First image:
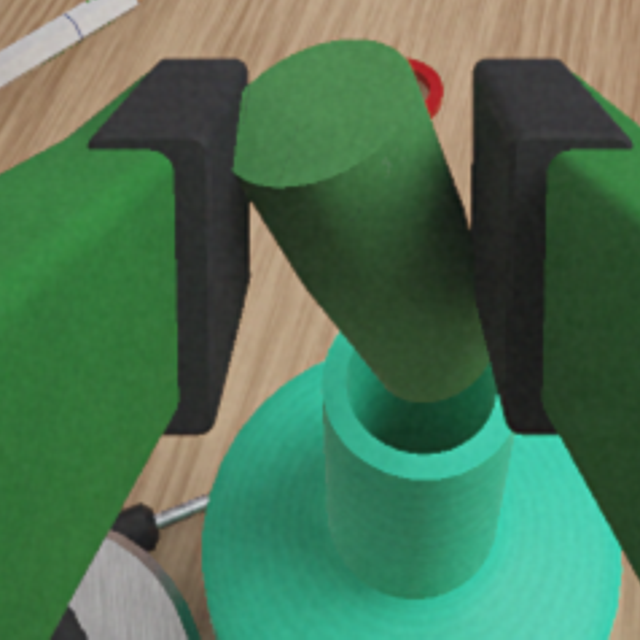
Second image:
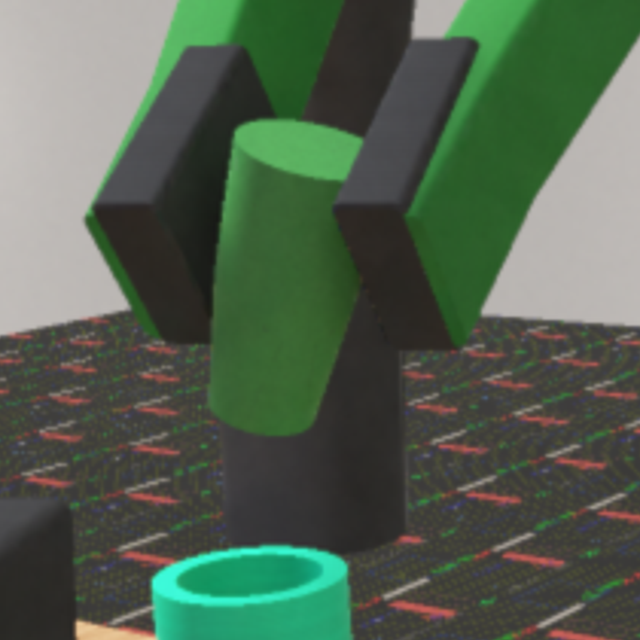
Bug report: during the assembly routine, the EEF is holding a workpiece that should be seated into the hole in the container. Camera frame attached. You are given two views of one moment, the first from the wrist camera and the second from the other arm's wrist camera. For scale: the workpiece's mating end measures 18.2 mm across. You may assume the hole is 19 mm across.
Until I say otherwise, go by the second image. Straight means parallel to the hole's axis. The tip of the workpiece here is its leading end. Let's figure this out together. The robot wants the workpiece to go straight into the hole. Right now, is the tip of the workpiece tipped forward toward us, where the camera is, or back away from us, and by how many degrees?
Back away from us, 16 degrees.

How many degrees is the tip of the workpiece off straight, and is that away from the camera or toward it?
16°, away from the camera

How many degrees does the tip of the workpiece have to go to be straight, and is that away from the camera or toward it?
16°, toward the camera

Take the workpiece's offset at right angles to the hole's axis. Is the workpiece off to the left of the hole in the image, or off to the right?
It's off to the right.

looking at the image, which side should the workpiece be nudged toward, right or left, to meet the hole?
left

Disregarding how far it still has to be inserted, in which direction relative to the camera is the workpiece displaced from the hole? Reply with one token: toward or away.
away

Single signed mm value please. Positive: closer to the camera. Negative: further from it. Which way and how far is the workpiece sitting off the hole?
-6.3

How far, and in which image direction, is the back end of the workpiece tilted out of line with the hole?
13° to the right
